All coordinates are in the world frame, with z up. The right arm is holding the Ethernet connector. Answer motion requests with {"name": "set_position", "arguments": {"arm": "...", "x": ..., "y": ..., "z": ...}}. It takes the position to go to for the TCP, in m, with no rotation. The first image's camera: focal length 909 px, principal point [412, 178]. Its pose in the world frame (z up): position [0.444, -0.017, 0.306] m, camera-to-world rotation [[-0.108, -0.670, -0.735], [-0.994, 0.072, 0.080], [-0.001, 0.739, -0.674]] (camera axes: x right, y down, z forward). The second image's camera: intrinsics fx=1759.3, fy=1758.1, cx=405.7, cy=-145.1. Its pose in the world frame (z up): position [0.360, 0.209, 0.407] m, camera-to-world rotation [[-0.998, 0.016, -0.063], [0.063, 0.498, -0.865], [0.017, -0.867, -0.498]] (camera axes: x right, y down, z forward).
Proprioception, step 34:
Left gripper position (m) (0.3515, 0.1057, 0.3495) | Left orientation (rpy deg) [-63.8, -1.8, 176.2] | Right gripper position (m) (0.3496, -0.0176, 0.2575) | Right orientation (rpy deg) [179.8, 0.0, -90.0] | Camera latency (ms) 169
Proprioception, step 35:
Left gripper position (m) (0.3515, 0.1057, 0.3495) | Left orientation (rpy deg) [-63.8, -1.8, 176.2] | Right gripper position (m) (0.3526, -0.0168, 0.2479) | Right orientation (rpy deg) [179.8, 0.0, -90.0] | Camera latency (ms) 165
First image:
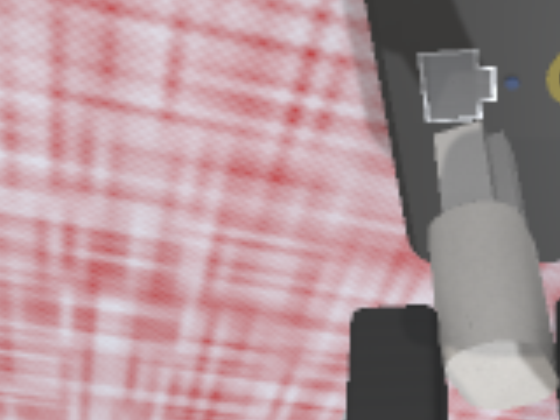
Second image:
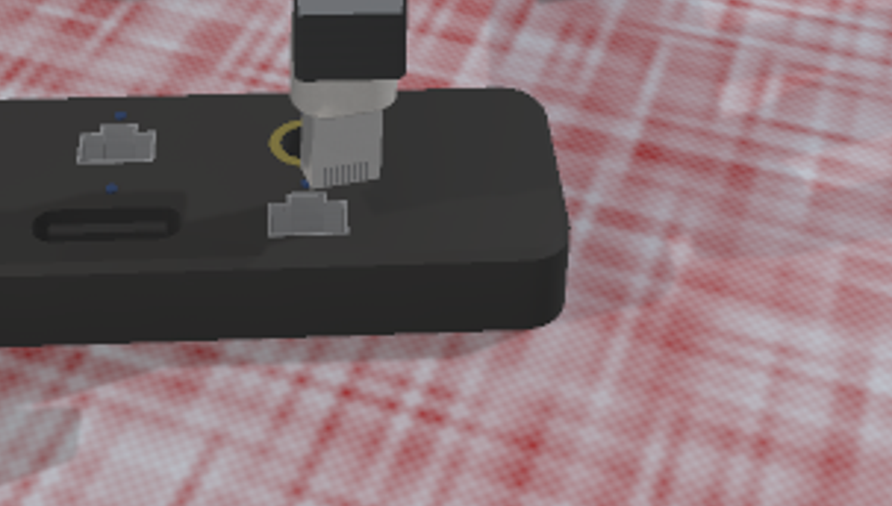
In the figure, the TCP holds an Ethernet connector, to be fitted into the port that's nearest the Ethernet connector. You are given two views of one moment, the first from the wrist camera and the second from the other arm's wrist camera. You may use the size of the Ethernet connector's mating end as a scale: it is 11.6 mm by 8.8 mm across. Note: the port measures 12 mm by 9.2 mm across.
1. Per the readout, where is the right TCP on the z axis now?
0.2479 m
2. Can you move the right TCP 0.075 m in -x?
{"name": "set_position", "arguments": {"arm": "right", "x": 0.2776, "y": -0.0168, "z": 0.2479}}
